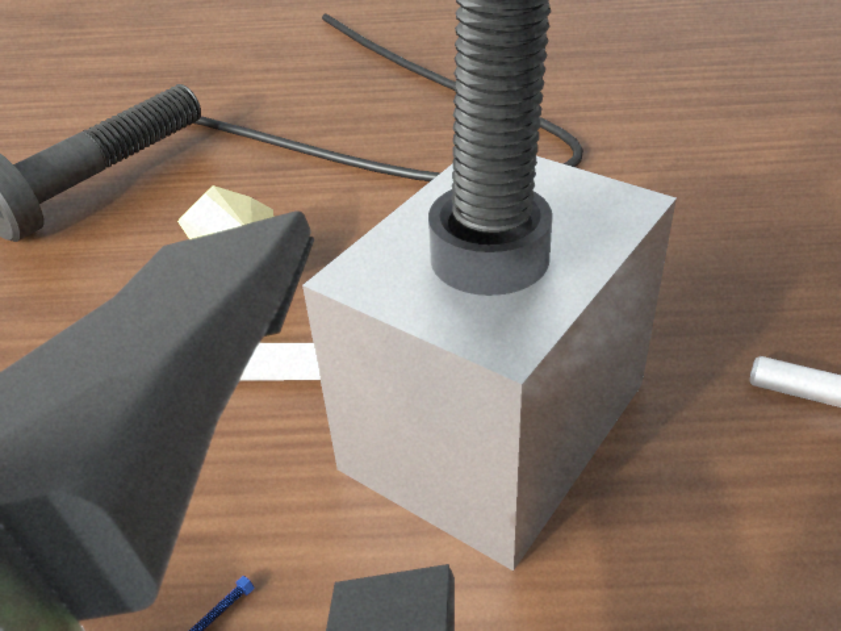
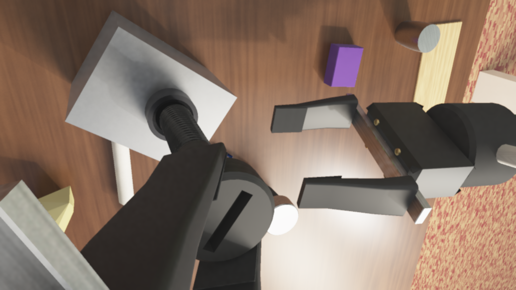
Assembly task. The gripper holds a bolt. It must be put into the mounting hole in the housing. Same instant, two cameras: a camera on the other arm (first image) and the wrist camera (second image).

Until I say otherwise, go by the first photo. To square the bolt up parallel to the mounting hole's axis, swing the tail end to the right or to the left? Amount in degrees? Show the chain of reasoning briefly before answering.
Tip at (491, 211)
50 mm back along its center line: (503, 6)
If it were straight, that would be at (493, 7)
The difference has a component of 10.0 px to the right
At about 4.9 px/mm, that's 10.0 / 4.9 = 2.0 mm
Its tail end leans asin(2.0 / 50) = 2° that way, so its tip points to the left
Final answer: 2° left

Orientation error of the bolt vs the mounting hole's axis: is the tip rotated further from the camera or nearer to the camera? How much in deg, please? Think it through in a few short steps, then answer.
Tip at (491, 211)
50 mm back along its center line: (503, 6)
If it were straight, that would be at (493, 7)
The difference has a component of 1.8 px further from the camera
At about 1.86 px/mm, that's 1.8 / 1.86 = 1.0 mm
Its tail end leans asin(1.0 / 50) = 1° that way, so its tip points nearer to the camera
Final answer: 1° nearer
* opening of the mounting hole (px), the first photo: (489, 214)
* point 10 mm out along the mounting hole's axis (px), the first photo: (490, 180)
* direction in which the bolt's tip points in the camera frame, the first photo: [0.01, 0.76, 0.65]
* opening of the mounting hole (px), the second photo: (173, 118)
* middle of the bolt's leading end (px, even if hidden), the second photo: (175, 119)
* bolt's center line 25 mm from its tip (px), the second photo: (183, 134)
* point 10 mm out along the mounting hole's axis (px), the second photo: (176, 125)
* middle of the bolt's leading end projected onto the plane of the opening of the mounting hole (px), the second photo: (175, 118)
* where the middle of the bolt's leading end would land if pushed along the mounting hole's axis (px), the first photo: (491, 217)
